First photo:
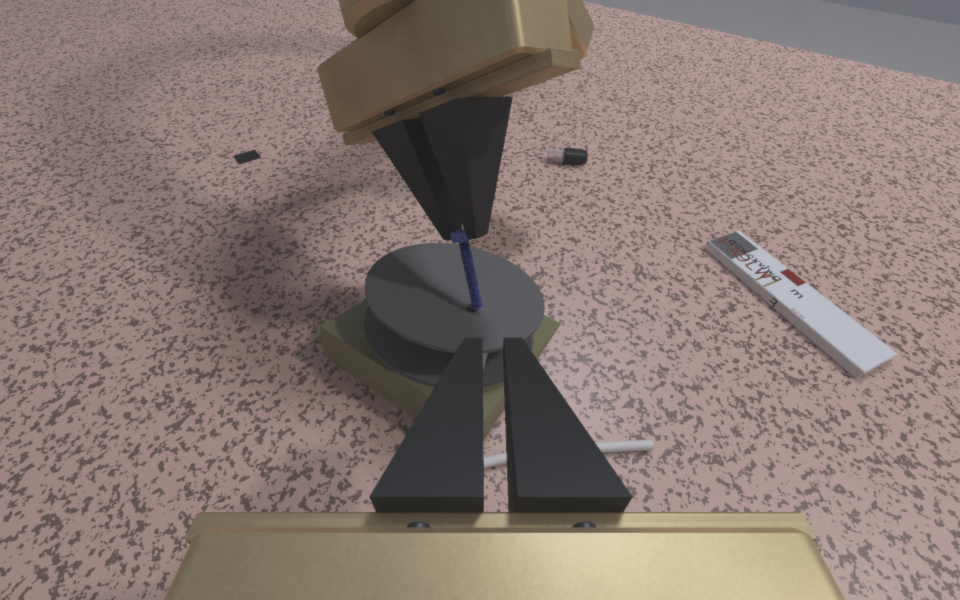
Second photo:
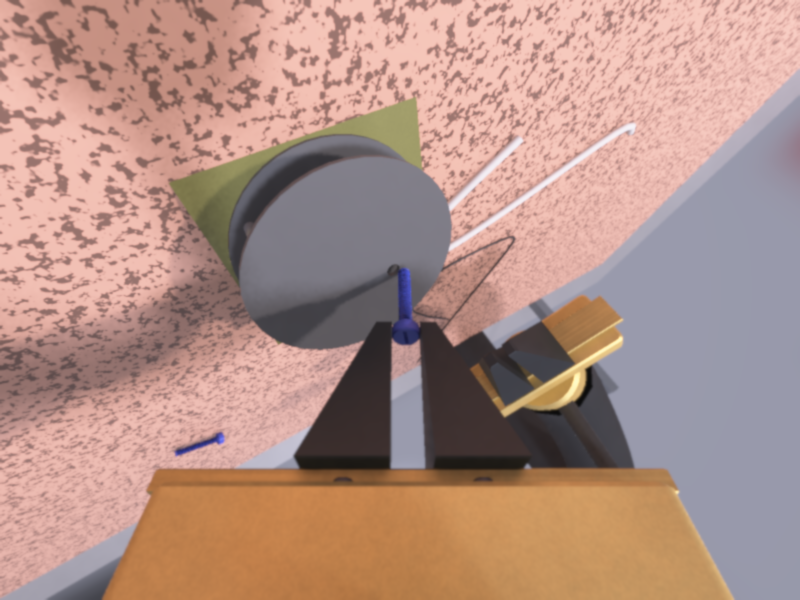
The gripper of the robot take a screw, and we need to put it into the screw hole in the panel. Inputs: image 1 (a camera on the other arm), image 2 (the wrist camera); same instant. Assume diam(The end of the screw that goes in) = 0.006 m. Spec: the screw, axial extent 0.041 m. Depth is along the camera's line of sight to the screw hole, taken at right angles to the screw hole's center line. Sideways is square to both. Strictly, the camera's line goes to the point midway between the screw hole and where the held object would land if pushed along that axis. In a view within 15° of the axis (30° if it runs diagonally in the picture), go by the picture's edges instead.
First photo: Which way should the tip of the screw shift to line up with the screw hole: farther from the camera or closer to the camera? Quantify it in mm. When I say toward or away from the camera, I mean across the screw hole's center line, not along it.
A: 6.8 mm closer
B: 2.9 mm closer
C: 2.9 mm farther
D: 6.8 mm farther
C

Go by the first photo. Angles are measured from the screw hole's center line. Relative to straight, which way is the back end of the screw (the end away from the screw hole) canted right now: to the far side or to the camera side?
Far side

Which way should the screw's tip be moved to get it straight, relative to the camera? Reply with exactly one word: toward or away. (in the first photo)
away

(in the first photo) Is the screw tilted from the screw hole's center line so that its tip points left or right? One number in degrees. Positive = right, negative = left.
+23

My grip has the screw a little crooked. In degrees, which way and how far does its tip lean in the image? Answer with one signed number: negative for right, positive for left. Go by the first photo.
-23°
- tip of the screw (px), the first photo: [477, 307]
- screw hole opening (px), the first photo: [471, 307]
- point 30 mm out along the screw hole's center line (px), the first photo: [481, 260]
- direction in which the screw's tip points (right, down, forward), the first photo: [0.20, 0.94, 0.29]
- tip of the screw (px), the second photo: [404, 272]
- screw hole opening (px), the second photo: [393, 269]
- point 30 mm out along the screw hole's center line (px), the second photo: [426, 308]
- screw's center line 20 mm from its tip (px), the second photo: [404, 300]
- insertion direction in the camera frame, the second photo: [-0.48, -0.60, 0.64]
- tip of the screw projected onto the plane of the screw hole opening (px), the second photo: [400, 268]
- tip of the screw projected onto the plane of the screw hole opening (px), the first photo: [476, 312]

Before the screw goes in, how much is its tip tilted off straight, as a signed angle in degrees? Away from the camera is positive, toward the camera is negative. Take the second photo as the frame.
+16°

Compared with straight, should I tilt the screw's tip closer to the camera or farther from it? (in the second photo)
Closer to the camera.
